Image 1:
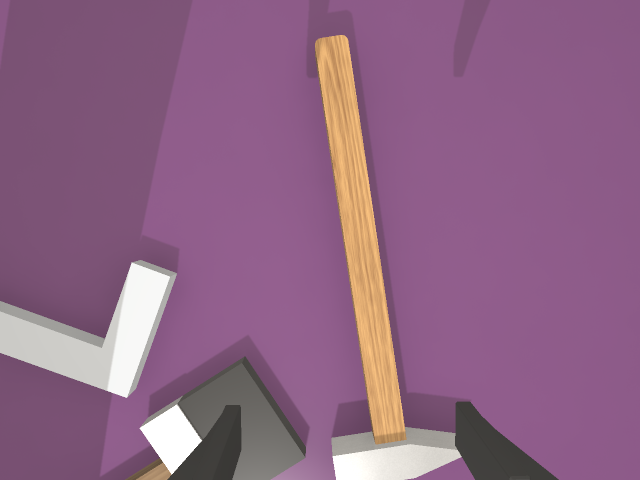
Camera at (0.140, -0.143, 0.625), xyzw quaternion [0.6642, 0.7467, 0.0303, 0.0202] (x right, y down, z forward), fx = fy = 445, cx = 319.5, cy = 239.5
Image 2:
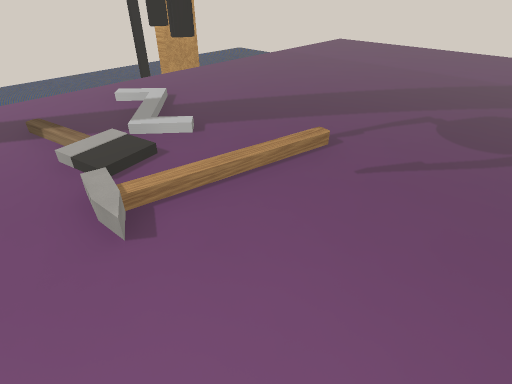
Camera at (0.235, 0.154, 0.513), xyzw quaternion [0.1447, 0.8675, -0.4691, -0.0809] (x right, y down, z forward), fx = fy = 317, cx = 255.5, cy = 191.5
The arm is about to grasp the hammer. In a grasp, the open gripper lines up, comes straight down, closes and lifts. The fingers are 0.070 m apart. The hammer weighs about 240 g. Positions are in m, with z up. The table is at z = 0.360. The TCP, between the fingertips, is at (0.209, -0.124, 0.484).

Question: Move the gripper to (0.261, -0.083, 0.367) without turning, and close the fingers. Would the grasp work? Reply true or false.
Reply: true

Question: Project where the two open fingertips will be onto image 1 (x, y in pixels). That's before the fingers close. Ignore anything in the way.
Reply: (333, 421) and (449, 419)

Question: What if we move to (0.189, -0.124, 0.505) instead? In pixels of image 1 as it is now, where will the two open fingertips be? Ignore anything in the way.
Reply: (236, 393) and (488, 389)

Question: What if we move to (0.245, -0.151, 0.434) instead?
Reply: (192, 443) and (349, 440)
